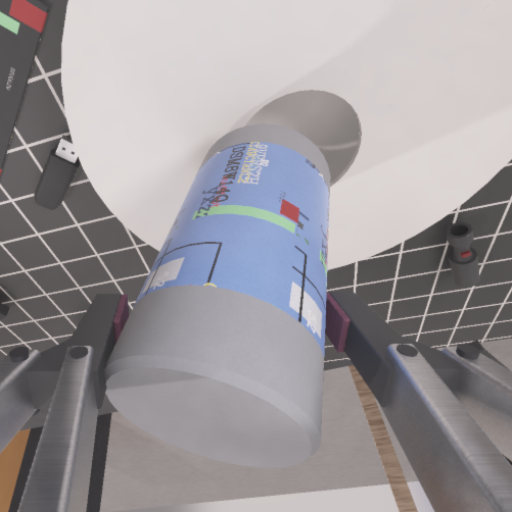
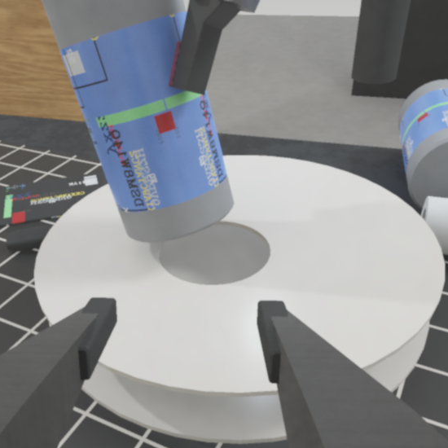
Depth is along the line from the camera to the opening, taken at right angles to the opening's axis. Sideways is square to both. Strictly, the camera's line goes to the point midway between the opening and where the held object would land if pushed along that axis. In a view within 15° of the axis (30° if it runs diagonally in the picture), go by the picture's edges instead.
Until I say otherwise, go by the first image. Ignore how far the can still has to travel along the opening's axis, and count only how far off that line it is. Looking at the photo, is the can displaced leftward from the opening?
Yes
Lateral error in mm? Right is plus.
-18.9 mm
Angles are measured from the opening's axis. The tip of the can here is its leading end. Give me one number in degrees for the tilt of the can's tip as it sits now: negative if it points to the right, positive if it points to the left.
-15°
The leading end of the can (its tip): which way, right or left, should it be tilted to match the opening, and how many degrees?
Left, 15°
